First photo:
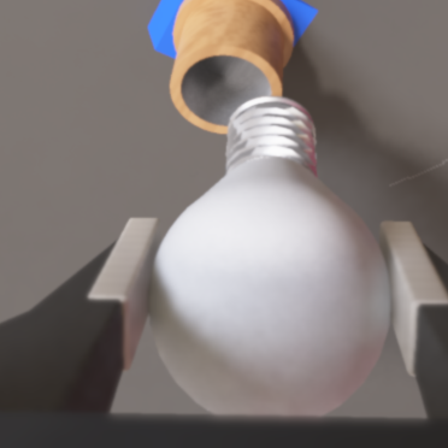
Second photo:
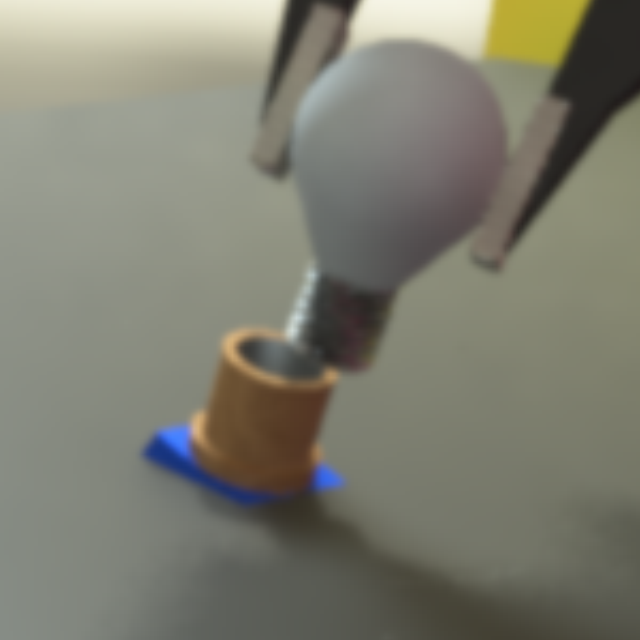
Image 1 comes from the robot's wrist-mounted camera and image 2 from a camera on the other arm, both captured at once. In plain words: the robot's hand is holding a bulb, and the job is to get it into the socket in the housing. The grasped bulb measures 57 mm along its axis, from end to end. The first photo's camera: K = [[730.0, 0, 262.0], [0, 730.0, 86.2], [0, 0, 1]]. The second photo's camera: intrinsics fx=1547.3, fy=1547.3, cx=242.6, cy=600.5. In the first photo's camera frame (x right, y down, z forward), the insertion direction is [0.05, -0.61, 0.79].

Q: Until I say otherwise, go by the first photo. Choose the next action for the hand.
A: Move the bulb 10 mm left and 2 mm closer to the camera. Then push it straight in.
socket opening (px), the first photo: (225,92)
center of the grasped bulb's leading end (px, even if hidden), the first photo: (271,126)
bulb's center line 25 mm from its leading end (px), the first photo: (270,227)
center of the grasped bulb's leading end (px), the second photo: (330,351)
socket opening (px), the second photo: (280,358)
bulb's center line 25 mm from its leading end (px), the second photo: (373,225)
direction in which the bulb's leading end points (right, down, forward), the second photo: [-0.27, 0.78, 0.56]
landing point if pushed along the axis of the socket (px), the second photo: (320,382)
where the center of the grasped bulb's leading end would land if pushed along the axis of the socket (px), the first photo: (272,105)
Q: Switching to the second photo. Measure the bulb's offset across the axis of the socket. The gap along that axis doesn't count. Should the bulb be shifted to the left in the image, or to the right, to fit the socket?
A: It should be shifted to the left.
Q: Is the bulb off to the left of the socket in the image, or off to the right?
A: It's off to the right.
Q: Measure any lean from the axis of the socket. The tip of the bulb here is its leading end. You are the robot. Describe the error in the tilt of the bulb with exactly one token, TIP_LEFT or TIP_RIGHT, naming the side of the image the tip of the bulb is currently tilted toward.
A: TIP_LEFT
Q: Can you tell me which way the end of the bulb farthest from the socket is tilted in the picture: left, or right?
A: Right
